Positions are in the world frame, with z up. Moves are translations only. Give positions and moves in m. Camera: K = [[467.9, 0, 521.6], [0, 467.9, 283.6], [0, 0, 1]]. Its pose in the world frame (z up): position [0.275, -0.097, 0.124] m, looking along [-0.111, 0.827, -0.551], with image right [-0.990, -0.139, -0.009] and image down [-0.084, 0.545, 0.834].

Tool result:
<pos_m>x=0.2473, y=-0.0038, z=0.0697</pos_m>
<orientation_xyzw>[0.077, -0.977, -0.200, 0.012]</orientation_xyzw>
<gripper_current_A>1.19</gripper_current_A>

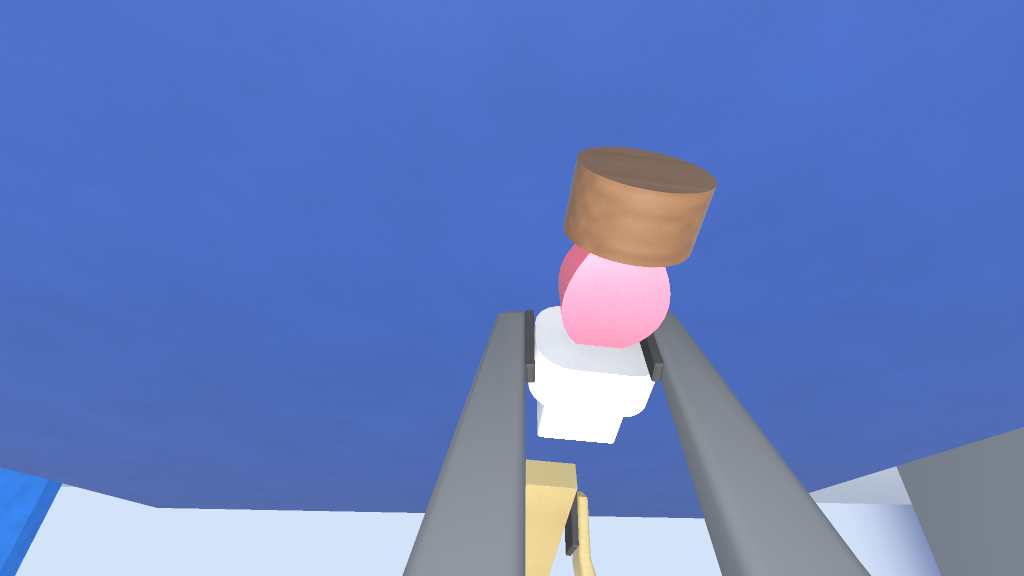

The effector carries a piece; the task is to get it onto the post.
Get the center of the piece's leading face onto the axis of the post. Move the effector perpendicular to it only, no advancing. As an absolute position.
x=0.2489, y=-0.0032, z=0.0684
